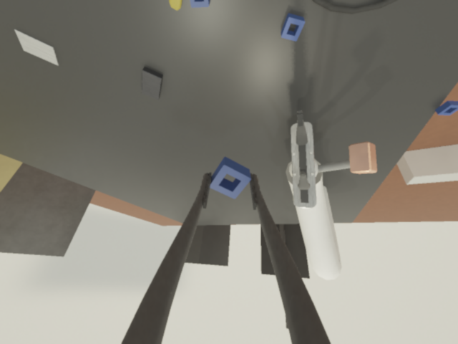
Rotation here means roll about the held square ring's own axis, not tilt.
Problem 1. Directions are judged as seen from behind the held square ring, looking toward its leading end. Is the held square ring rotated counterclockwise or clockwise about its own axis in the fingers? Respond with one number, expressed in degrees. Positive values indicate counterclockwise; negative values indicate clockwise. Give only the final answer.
-30

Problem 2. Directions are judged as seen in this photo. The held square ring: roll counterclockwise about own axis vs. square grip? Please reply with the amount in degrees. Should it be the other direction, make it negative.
-30

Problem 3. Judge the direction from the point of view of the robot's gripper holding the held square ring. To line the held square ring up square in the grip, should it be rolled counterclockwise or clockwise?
Counterclockwise
